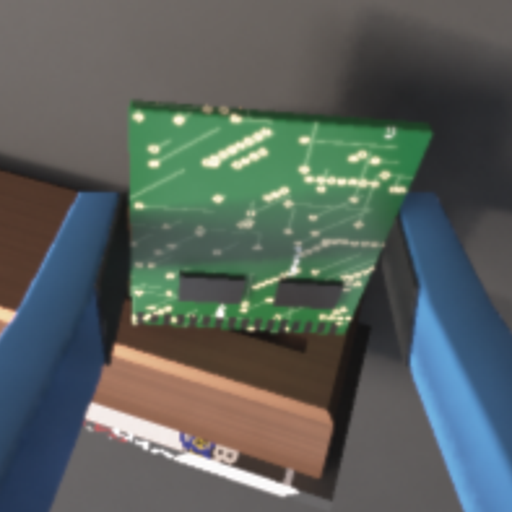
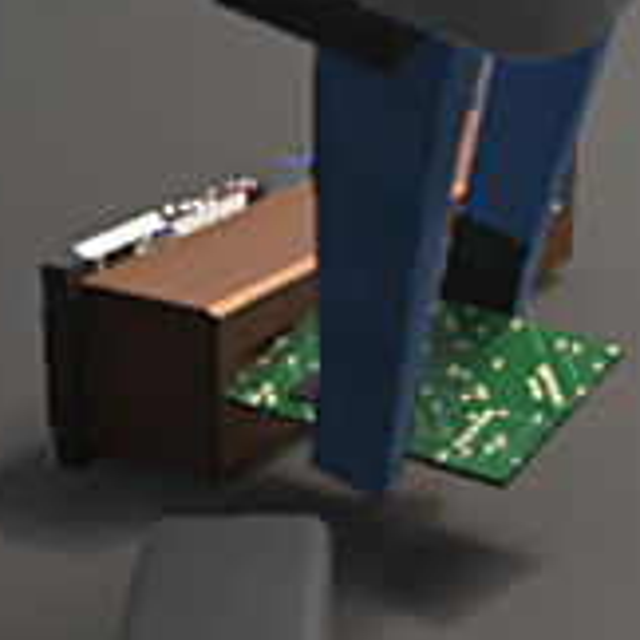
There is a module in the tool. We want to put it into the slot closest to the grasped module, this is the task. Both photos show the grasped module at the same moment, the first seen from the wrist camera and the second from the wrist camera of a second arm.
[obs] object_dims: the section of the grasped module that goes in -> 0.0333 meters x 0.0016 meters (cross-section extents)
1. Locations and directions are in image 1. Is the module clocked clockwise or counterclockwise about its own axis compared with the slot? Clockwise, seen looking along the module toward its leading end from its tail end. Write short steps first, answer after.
Across its leading end, its midline runs from [132, 319] to [343, 330]
Matched to the slot, that would run from [141, 290] to [340, 360]
So it's rolled about 17° counterclockwise
Final answer: counterclockwise
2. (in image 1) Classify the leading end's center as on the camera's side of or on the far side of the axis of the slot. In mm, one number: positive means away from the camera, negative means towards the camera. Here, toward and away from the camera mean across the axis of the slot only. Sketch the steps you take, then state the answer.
Image 1: leading end at [239, 324], slot at [203, 314]
Image 2: leading end at [289, 337], slot at [301, 328]
Let g be the gap along the axis, d the offset away from image 1's camera, and s the offset to the right in image 1
s ≈ 5.6 mm
In image 1 it looks -2.0 mm out along the axis: 0.48 g + 0.88 d - 0.04 s = -2.0
In image 2 it looks -1.6 mm out along the axis: 0.86 g + 0.35 d - 0.36 s = -1.6
Solving: g = 1.7 mm, d = -2.9 mm
Final answer: -2.9
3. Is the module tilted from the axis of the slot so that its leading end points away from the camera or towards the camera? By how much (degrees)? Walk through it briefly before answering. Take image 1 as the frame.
Leading end at [239, 324]
30 mm back along its center line: [261, 217]
If it were straight, that would be at [240, 212]
The difference has a component of 5.4 px towards the camera
At about 6.36 px/mm, that's 5.4 / 6.36 = 0.8 mm
Its tail end leans asin(0.8 / 30) = 2° that way, so its leading end points away from the camera
Final answer: away, 2°
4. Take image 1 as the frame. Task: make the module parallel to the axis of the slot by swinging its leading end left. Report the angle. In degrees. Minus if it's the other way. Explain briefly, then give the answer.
Leading end at [239, 324]
30 mm back along its center line: [261, 217]
If it were straight, that would be at [240, 212]
The difference has a component of 21.0 px right
At about 7.77 px/mm, that's 21.0 / 7.77 = 2.7 mm
Its tail end leans asin(2.7 / 30) = 5° that way, so its leading end points left
Final answer: -5
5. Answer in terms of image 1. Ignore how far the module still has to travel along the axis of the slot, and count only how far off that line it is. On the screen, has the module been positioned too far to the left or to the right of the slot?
It has been positioned too far to the right.
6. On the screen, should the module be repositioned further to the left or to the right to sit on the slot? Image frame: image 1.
It should be repositioned further to the left.
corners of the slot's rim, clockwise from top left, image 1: [109, 278], [309, 337], [304, 353], [102, 292]
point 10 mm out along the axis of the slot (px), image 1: [201, 282]
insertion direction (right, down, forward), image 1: [-0.02, 0.69, 0.73]
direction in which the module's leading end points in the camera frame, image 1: [-0.11, 0.67, 0.74]
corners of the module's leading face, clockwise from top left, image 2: [222, 394], [350, 276], [351, 284], [224, 402]
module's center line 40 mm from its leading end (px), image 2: [508, 399]
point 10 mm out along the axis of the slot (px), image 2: [356, 340]
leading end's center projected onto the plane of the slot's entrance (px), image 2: [280, 335]
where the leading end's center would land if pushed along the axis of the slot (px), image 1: [239, 329]
